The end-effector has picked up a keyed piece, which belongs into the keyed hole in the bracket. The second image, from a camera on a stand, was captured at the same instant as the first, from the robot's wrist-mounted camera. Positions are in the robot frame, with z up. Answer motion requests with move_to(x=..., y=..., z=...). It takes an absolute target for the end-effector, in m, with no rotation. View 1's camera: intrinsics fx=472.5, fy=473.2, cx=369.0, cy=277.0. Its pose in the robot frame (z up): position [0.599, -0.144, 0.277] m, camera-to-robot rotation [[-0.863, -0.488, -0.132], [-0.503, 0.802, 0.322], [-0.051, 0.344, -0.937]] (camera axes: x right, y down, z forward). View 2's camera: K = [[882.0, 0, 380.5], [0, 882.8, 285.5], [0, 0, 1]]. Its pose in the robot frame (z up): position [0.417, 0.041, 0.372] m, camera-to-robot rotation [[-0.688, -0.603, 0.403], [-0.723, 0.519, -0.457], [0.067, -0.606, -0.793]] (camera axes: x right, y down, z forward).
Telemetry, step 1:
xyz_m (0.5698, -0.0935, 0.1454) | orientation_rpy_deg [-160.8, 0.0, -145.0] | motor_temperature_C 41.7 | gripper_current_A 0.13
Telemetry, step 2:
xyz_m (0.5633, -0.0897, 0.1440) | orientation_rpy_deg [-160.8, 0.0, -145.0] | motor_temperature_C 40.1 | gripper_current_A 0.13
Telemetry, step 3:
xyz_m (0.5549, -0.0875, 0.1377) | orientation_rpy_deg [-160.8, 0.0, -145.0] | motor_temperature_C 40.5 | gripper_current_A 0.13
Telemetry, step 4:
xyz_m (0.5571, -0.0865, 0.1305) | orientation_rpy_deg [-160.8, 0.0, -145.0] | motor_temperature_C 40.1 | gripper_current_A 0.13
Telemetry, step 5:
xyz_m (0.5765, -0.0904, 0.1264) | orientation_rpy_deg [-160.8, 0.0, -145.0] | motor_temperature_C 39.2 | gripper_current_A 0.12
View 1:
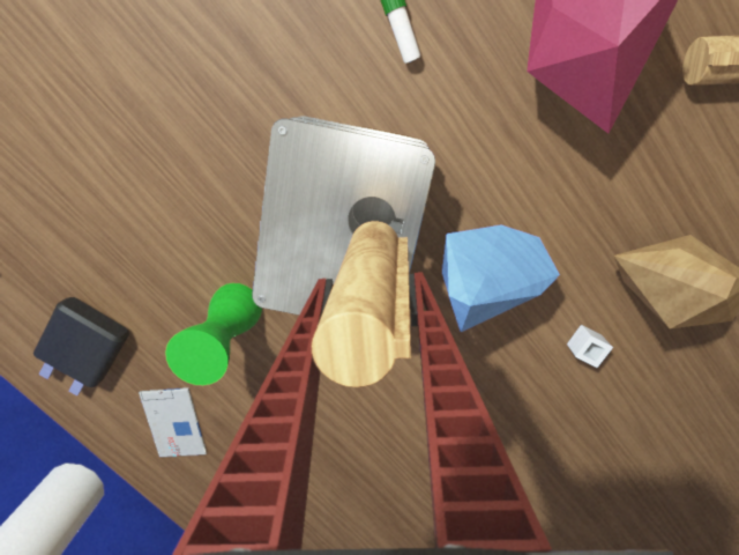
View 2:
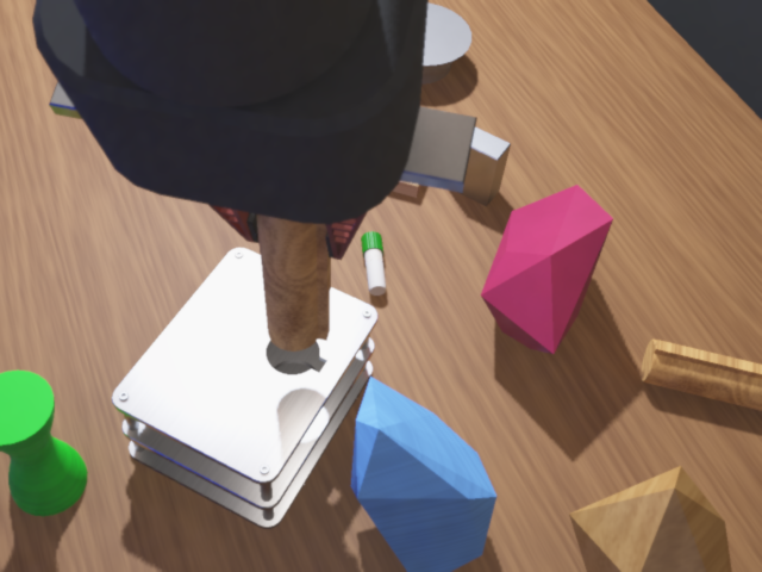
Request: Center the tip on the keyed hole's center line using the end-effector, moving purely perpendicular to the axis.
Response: move_to(x=0.5814, y=-0.0934, z=0.1264)
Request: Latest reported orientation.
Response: [-160.8, 0.0, -145.0]
